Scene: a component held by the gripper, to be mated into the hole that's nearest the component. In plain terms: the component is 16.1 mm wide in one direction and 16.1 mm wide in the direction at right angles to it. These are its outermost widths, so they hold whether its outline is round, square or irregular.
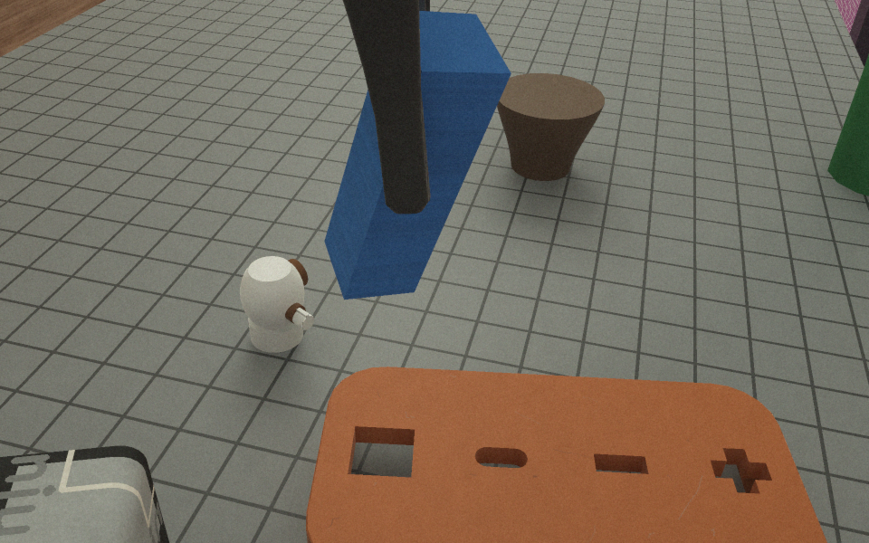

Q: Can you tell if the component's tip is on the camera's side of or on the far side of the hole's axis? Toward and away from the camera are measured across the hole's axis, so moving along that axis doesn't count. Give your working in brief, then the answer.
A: Tip at (369, 266), hole at (382, 451)
Gap along the axis ≈ 61.3 mm
Pushed straight in, it lands at (372, 453)
Its miss has a component of 2.6 px towards the camera
Scale that way ≈ 2.95 px/mm
Offset = 2.6 / 2.95 = 0.9 mm
Answer: camera's side

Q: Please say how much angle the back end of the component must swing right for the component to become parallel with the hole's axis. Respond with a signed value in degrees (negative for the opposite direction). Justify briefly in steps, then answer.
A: Tip at (369, 266)
50 mm back along its center line: (435, 84)
If it were straight, that would be at (365, 43)
The difference has a component of 68.2 px right
At about 5.67 px/mm, that's 68.2 / 5.67 = 12.0 mm
Its back end leans asin(12.0 / 50) = 14° that way, so its tip points left
Answer: -14

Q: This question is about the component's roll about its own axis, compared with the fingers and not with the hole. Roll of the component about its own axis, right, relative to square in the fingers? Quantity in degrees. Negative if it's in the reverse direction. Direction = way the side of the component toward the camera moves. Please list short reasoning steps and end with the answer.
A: Across its tip, its midline runs from (333, 269) to (402, 263)
Square in the fingers, that would run from (333, 257) to (404, 276)
So it's rolled about 26° right
Answer: 26

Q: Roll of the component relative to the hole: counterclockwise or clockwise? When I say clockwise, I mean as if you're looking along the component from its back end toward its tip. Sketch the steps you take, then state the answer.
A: Across its tip, its midline runs from (333, 269) to (402, 263)
Matched to the hole, that would run from (333, 257) to (404, 275)
So it's rolled about 24° counterclockwise
Answer: counterclockwise

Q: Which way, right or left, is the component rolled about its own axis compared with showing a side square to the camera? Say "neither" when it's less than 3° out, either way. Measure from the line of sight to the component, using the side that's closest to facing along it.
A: right

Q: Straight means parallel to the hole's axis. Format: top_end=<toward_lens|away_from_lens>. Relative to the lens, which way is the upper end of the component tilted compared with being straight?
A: top_end=toward_lens

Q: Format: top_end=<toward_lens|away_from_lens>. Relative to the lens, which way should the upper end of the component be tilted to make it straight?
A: top_end=away_from_lens
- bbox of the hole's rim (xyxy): [347, 426, 414, 477]
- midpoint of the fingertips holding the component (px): (413, 165)
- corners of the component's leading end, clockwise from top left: (324, 241), (392, 236), (414, 292), (343, 299)
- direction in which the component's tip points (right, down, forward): [-0.28, 0.62, 0.73]
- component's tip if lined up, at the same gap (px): (380, 264)
